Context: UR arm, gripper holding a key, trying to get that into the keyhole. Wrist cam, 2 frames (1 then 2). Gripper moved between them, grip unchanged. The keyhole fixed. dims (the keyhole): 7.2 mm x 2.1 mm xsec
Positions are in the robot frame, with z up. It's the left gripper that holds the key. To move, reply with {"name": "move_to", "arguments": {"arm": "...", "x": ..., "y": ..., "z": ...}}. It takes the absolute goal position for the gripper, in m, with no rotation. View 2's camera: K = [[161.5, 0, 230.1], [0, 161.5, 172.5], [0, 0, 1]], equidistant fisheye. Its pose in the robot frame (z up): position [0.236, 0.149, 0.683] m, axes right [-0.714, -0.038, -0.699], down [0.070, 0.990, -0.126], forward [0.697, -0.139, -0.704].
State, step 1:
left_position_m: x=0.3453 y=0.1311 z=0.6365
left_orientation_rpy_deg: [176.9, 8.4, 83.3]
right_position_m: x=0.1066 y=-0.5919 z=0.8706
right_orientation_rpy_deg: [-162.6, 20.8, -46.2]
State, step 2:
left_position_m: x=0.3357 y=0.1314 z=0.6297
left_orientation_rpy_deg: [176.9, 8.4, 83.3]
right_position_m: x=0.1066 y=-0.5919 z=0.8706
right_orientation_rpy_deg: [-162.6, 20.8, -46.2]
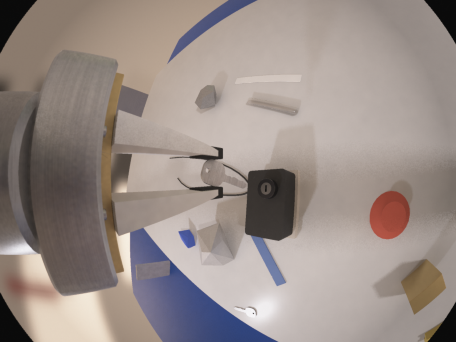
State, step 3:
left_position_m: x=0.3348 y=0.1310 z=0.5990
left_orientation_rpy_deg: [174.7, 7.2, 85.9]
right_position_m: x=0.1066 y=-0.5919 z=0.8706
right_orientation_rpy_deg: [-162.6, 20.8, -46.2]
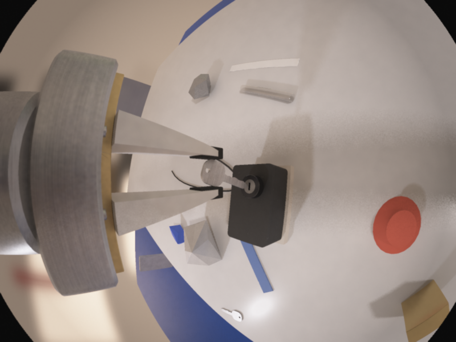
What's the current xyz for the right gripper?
x=0.1066 y=-0.5919 z=0.8706
